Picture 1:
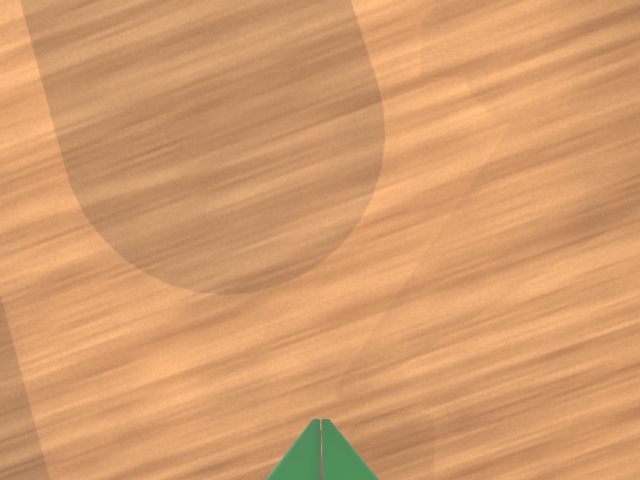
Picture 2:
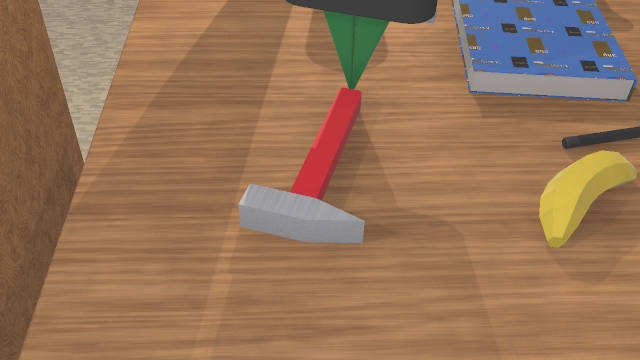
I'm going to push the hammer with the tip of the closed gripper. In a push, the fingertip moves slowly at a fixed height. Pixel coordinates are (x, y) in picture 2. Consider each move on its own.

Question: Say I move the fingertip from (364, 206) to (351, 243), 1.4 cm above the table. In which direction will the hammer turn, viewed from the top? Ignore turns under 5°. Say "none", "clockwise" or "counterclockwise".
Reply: clockwise

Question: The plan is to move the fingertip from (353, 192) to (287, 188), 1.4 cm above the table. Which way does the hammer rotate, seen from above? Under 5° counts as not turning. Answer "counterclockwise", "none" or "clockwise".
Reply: counterclockwise

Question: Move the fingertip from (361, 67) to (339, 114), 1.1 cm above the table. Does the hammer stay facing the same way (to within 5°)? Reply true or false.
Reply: true

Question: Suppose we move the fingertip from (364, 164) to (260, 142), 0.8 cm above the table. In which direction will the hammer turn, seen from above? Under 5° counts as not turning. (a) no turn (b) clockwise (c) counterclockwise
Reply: c

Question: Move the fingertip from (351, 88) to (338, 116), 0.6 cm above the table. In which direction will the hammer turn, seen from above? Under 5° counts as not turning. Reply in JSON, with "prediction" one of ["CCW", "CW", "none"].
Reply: {"prediction": "none"}

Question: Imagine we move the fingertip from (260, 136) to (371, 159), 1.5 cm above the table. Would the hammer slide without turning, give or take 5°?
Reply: No

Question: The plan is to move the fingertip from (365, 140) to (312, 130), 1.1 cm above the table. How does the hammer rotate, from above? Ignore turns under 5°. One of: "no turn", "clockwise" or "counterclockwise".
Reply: counterclockwise

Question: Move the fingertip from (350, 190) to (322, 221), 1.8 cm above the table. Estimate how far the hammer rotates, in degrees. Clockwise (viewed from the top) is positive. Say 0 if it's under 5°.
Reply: 18

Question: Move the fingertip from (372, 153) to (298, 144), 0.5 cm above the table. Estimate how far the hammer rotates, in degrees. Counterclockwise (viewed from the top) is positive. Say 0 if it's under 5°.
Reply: 26

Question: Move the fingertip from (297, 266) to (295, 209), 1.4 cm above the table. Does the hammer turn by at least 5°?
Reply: No.
